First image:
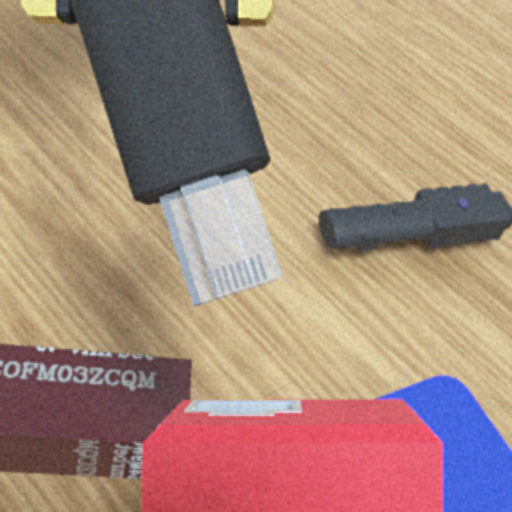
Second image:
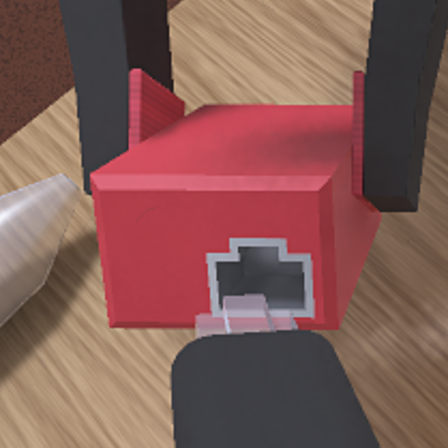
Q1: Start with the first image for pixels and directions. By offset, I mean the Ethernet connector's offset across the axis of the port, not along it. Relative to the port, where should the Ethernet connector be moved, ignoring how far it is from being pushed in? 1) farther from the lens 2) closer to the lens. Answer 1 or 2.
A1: 2
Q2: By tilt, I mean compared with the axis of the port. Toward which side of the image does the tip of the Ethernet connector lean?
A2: Right
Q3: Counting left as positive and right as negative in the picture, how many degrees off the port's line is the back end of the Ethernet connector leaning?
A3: 18°
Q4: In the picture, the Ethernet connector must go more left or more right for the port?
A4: More right
